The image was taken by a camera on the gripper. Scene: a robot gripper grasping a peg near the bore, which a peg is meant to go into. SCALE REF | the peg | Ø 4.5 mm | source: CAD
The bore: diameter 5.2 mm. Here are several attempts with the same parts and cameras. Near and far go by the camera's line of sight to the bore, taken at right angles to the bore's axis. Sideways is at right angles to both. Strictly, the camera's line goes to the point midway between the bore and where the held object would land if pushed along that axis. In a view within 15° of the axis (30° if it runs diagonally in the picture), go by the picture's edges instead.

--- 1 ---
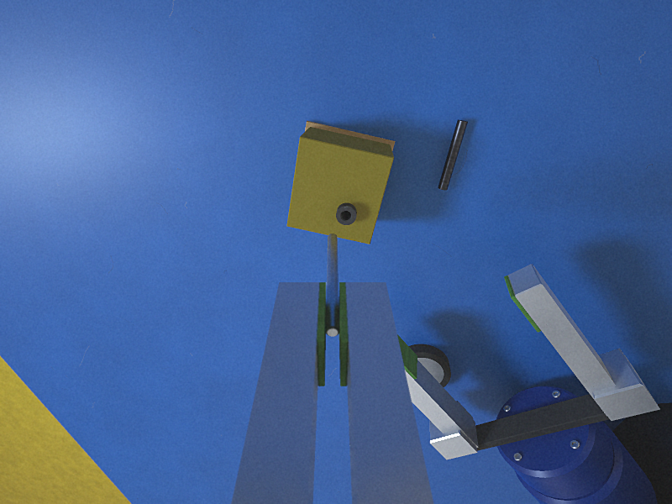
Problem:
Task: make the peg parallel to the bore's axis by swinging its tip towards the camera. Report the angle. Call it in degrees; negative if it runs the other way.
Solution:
-4

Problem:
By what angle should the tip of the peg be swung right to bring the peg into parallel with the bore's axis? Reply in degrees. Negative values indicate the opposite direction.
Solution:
6

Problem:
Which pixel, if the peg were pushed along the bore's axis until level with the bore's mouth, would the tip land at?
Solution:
(336, 217)

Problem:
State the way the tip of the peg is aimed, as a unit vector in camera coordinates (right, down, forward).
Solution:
[0.00, -0.52, 0.85]

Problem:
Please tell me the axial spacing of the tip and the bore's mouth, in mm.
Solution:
24.3

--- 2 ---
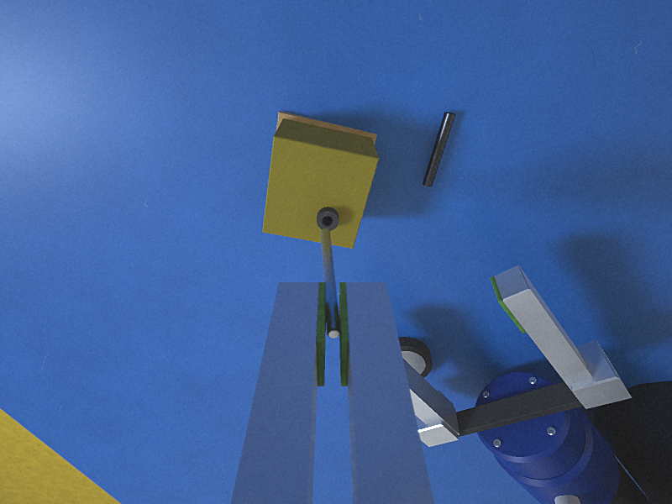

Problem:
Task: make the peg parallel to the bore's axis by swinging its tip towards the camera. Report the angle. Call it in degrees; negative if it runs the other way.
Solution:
-2

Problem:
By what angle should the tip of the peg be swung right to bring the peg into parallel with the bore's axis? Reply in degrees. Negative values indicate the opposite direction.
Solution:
4

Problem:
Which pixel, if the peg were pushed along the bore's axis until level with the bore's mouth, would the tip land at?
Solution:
(325, 222)

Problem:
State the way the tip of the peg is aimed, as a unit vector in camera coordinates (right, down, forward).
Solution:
[-0.06, -0.57, 0.82]

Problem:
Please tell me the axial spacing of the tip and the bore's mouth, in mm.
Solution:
9.3

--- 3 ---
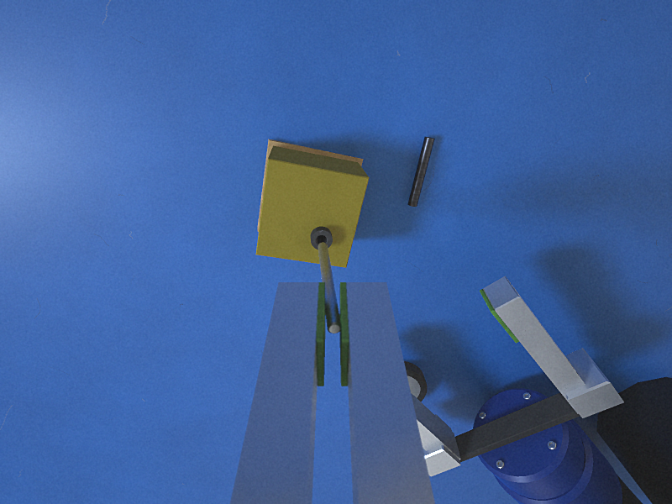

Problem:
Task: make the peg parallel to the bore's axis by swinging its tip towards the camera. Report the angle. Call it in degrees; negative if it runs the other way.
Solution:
0

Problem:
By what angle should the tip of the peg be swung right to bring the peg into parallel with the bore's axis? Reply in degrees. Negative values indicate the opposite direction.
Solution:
0

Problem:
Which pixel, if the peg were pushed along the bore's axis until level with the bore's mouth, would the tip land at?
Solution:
(321, 239)

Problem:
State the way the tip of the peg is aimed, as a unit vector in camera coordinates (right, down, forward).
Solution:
[-0.09, -0.44, 0.90]

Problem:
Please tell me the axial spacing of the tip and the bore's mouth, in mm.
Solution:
7.5

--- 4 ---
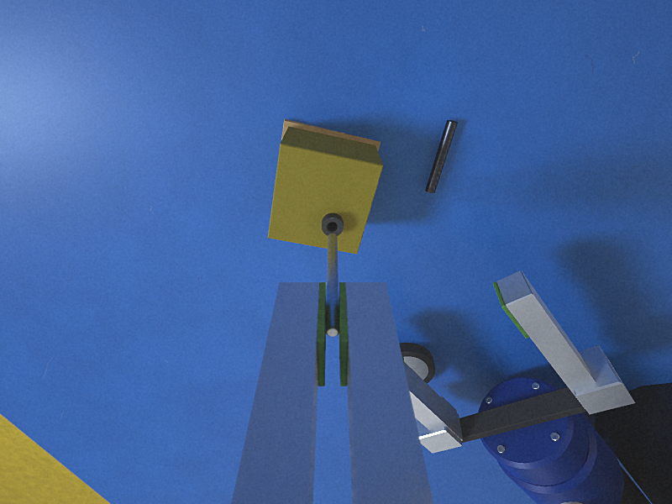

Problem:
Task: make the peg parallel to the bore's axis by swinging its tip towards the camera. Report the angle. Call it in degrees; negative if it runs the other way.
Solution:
0

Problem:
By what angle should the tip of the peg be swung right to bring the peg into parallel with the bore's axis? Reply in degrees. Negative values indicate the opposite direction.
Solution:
0

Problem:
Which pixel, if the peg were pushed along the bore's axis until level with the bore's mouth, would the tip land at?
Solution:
(332, 227)

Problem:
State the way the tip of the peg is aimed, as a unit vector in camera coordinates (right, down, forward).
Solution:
[0.00, -0.52, 0.85]

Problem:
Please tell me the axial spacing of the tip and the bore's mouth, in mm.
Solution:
9.7

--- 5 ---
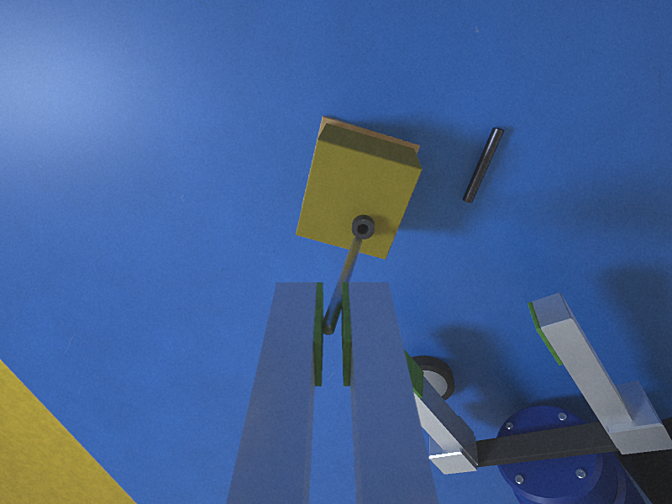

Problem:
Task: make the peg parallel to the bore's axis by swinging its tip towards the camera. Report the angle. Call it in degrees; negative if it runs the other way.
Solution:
1

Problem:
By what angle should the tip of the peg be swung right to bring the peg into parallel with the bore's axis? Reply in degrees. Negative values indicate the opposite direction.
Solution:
-7

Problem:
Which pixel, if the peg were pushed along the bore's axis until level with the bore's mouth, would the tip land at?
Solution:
(358, 235)

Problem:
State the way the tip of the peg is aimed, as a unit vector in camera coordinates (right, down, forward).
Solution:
[0.22, -0.49, 0.84]

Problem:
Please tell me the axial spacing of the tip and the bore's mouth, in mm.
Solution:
5.3

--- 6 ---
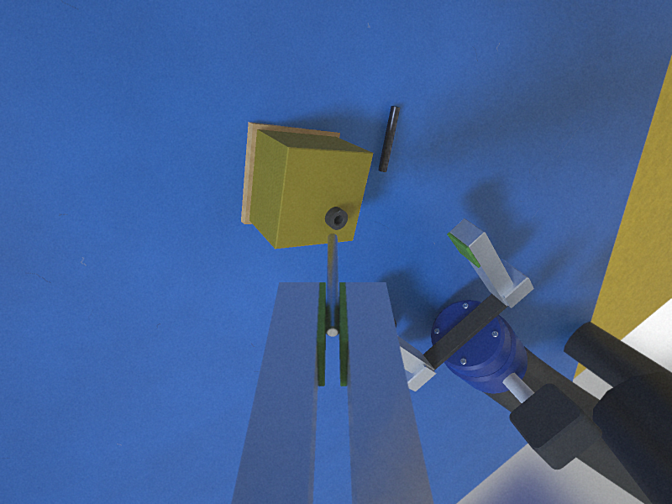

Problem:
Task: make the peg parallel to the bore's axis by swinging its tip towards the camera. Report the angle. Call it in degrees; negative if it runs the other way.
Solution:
24

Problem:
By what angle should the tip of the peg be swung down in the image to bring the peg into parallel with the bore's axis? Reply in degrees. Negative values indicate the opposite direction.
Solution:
21

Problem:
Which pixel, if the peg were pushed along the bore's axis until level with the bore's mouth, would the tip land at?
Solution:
(319, 226)

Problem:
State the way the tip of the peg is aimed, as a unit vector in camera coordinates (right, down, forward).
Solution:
[0.00, -0.52, 0.85]

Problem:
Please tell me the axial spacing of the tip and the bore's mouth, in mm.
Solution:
12.1

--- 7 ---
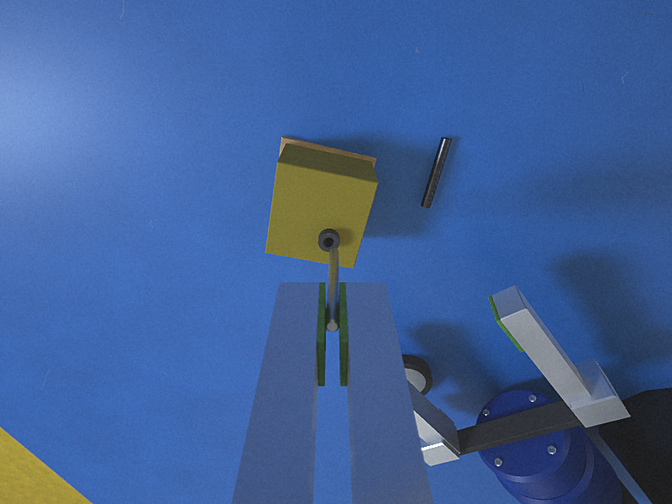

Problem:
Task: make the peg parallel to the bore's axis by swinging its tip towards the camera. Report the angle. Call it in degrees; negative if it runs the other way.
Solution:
8

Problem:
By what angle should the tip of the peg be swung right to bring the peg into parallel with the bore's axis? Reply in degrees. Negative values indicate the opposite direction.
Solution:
-1

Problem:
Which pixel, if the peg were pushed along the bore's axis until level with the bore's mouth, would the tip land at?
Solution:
(334, 243)

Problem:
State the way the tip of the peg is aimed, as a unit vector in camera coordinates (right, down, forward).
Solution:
[0.01, -0.38, 0.93]

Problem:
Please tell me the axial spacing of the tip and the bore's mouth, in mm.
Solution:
8.7

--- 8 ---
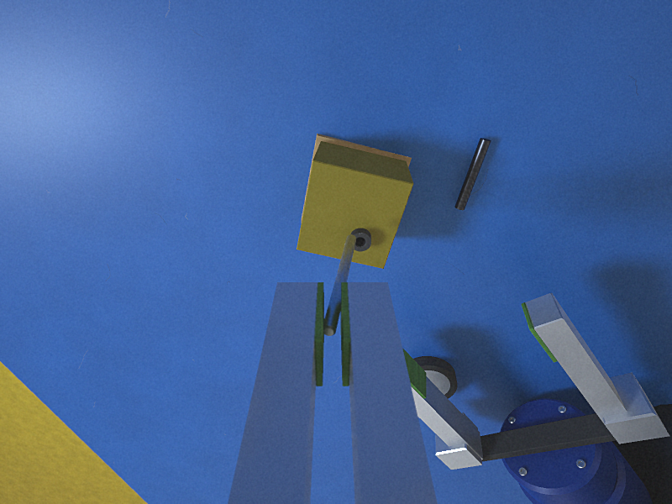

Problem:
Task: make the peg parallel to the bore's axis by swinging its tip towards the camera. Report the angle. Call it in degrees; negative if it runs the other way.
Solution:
0

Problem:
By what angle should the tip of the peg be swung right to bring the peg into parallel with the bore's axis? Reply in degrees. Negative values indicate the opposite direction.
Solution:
-5

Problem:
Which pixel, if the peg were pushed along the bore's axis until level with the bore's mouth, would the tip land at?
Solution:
(352, 229)

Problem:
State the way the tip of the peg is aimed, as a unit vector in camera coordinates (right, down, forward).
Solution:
[0.16, -0.51, 0.84]

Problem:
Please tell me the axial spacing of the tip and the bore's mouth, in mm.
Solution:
9.1
